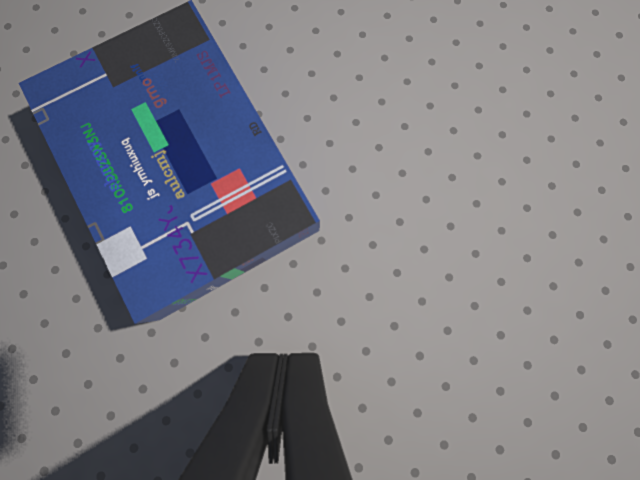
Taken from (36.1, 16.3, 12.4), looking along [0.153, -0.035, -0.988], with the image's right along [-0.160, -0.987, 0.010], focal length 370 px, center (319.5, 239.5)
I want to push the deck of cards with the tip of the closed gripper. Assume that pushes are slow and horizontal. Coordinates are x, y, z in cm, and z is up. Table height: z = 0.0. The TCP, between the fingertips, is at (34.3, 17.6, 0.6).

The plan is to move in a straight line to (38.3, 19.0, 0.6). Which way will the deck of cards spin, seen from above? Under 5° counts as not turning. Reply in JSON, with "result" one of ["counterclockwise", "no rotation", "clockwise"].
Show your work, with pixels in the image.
The push goes from (284, 366) to (222, 246).
In the image, it goes mostly up.
The center of mass is at (175, 160). Projected to the push's height, it's at (178, 163).
The push's line passes through the center of mass.
Pushing up, through the center of mass, slides it with almost no turn.
Answer: {"result": "no rotation"}

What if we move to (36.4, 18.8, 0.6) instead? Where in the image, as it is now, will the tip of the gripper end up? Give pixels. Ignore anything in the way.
(233, 302)

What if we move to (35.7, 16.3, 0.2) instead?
(315, 312)

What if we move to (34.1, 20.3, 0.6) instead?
(193, 385)
